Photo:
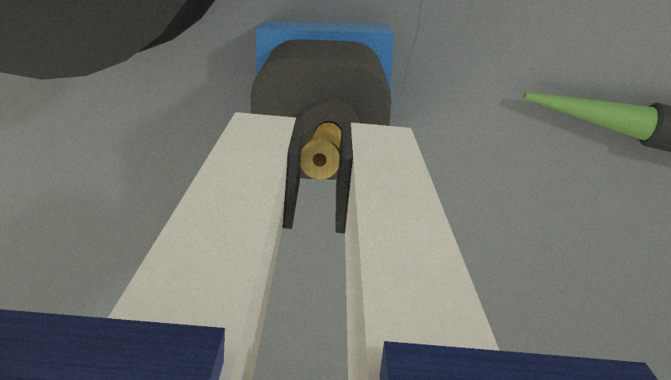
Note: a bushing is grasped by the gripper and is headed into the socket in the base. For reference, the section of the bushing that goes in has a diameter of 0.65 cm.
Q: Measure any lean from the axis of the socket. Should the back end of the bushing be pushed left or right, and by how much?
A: Right, 4°
